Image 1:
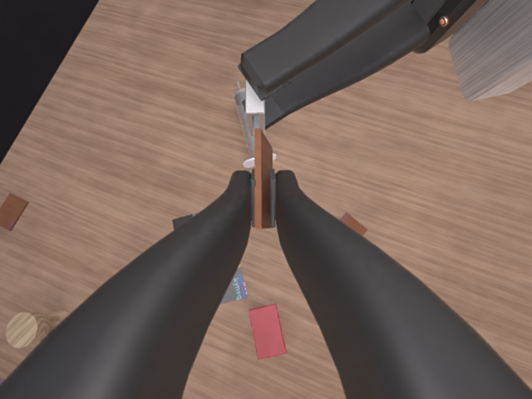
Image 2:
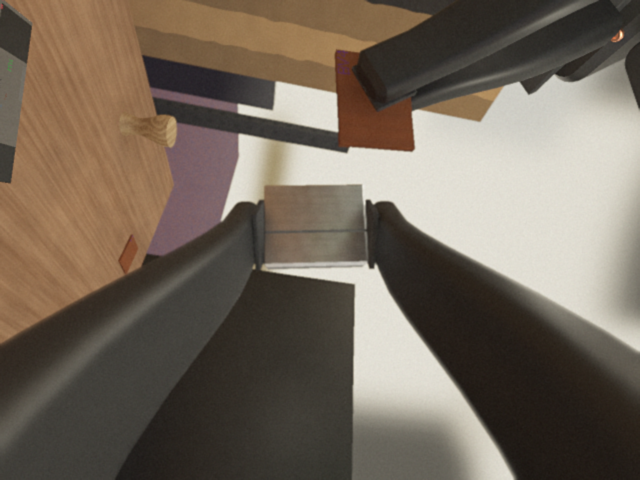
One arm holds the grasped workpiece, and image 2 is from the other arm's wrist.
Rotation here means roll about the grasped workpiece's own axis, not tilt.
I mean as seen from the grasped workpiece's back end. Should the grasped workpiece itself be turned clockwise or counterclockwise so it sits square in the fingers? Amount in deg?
clockwise, 10.3°
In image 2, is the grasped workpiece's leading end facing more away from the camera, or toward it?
toward
